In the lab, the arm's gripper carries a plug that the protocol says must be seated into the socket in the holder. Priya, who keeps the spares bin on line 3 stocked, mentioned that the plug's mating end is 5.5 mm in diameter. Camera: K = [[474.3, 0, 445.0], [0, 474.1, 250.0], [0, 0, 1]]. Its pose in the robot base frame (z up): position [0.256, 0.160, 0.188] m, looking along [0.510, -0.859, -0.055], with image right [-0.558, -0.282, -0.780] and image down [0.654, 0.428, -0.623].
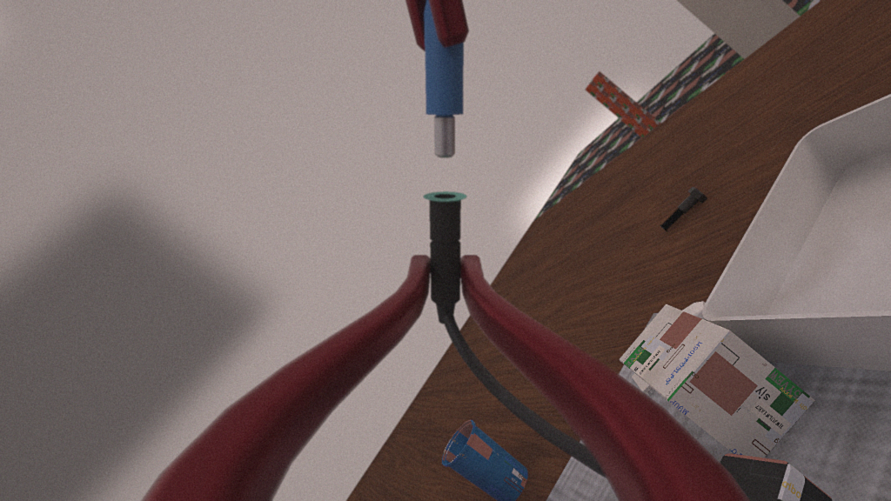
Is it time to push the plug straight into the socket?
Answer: Yes. It's lined up and straight, so slide it straight in.
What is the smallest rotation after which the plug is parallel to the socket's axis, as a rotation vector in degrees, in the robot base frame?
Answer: [0, 0, 0]
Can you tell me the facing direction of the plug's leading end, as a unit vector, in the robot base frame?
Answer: [0.78, 0.12, -0.61]
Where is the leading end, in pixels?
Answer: x=444, y=156
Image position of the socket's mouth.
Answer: x=445, y=196
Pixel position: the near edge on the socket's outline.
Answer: x=445, y=198
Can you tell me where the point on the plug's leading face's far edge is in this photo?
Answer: x=444, y=155
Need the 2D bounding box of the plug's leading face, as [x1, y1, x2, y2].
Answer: [437, 155, 452, 157]
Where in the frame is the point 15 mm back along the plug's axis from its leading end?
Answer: x=444, y=97
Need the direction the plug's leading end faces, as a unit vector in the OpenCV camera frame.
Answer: [0.01, 0.94, 0.33]
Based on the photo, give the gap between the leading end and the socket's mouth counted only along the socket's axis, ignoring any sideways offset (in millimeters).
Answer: 10.7
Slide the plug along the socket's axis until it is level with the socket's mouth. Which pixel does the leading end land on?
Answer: x=445, y=196
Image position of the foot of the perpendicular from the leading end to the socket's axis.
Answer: x=444, y=156
